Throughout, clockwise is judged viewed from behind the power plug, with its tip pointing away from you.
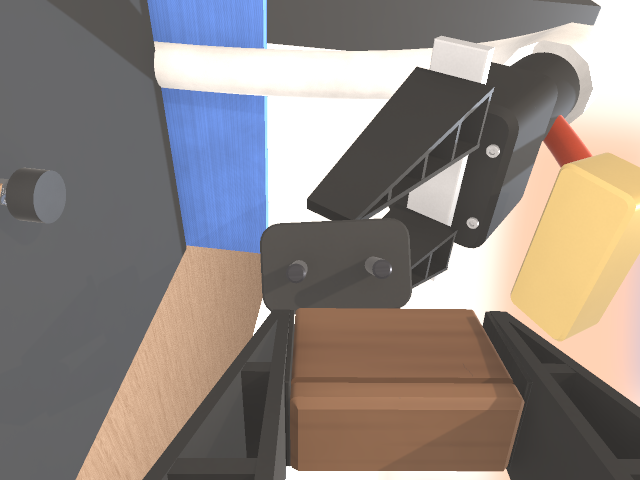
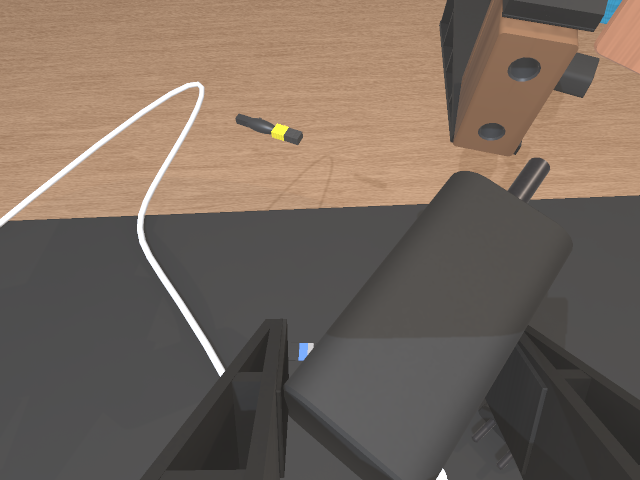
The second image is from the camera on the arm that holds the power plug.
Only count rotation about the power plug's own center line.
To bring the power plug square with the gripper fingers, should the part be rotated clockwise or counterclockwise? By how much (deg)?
4 degrees counterclockwise
